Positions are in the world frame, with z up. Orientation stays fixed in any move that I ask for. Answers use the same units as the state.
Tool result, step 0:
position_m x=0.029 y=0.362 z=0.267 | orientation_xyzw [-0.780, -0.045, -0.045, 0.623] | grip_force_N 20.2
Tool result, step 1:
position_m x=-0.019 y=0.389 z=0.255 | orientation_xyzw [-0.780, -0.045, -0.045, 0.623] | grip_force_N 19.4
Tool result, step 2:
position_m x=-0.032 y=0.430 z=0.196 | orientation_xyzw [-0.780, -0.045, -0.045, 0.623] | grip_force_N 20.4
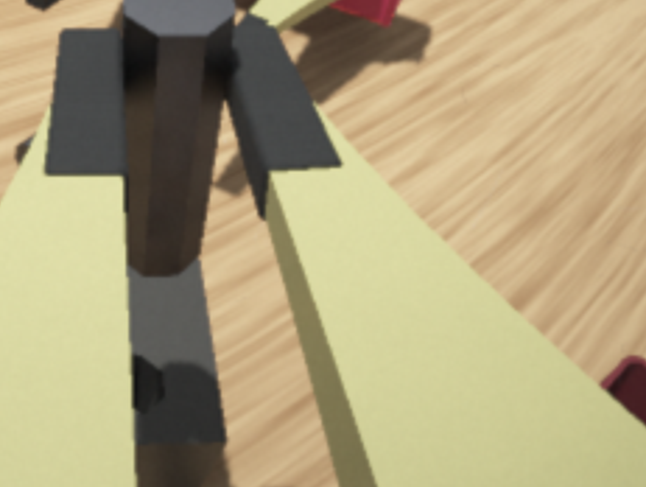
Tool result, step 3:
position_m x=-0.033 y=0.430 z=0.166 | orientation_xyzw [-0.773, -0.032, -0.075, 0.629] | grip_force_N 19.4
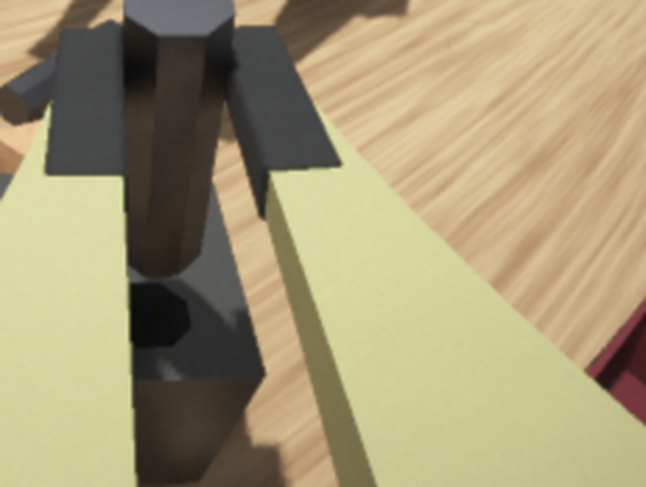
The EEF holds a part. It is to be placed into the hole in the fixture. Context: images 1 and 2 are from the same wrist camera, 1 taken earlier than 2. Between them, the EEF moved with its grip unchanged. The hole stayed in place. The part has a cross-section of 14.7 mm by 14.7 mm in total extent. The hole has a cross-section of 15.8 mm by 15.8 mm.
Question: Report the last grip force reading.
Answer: 19.4 N

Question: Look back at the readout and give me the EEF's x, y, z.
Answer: x=-0.033 y=0.430 z=0.166

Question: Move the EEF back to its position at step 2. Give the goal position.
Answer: x=-0.032 y=0.430 z=0.196

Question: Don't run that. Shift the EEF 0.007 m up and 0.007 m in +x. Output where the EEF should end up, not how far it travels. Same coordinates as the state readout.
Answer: x=-0.026 y=0.430 z=0.173
